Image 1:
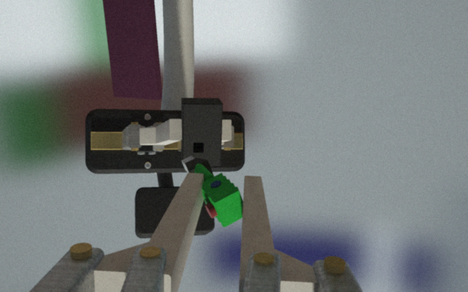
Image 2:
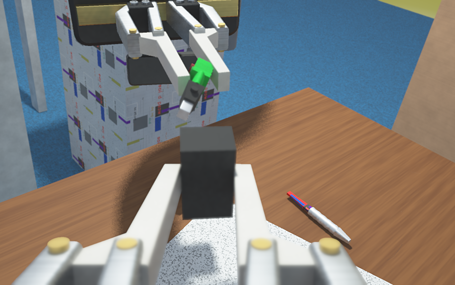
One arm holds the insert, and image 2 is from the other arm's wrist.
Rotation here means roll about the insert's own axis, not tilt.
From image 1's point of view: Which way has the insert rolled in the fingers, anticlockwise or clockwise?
anticlockwise
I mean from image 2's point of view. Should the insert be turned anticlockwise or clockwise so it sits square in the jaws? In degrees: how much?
22° anticlockwise
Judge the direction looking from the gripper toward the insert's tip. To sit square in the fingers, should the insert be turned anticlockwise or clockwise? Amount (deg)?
22° clockwise
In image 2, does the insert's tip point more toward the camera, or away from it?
toward
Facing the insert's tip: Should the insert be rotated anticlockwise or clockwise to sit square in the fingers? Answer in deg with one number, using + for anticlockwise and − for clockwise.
22
